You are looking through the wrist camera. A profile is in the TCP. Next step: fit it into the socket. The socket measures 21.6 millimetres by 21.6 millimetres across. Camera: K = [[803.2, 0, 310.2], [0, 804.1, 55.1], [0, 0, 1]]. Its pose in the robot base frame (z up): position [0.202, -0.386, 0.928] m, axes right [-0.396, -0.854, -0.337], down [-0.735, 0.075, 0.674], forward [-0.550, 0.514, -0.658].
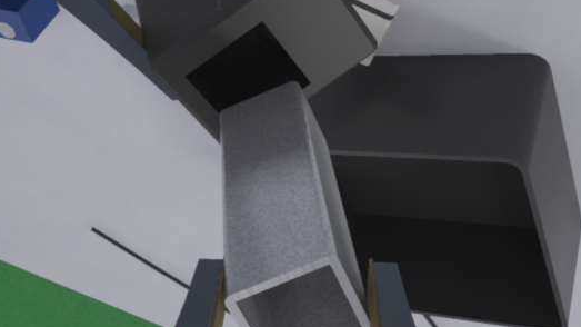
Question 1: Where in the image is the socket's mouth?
(249, 79)
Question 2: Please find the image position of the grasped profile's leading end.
(274, 129)
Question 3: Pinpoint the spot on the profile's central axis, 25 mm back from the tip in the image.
(282, 189)
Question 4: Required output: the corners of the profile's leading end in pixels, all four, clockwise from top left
(217, 111), (296, 78), (328, 146), (252, 177)
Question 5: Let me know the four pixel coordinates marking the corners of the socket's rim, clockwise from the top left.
(184, 76), (262, 20), (311, 83), (238, 134)
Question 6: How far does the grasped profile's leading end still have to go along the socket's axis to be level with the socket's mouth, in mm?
3.3 mm
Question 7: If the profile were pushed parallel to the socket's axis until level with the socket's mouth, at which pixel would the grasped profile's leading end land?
(270, 121)
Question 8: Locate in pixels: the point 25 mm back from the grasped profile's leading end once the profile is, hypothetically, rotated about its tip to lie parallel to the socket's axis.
(302, 194)
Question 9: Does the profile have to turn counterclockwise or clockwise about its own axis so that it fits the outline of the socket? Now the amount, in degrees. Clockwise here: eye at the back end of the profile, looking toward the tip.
11° counterclockwise
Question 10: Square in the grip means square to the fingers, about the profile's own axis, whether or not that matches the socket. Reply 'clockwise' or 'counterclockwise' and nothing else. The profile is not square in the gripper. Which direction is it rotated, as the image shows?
counterclockwise
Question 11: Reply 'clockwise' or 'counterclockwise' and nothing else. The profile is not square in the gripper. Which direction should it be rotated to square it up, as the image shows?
clockwise
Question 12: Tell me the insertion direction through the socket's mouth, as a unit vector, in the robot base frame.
[0.00, 0.63, -0.78]
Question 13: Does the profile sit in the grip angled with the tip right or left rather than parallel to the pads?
Left
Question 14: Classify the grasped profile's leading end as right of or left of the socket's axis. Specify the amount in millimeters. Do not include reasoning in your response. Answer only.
0.7 mm right
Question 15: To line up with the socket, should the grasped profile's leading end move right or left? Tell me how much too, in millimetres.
0.7 mm left
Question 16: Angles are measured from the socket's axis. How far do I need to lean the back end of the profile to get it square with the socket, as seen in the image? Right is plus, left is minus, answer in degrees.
7°
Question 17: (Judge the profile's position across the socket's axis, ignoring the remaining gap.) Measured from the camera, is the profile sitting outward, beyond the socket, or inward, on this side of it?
Outward
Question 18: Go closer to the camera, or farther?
Closer.
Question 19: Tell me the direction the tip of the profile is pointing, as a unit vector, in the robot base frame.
[-0.14, 0.53, -0.84]
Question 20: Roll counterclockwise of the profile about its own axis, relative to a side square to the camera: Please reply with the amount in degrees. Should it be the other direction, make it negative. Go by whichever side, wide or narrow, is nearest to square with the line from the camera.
16
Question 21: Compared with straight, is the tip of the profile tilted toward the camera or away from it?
The tip is tilted 7° away from the camera.
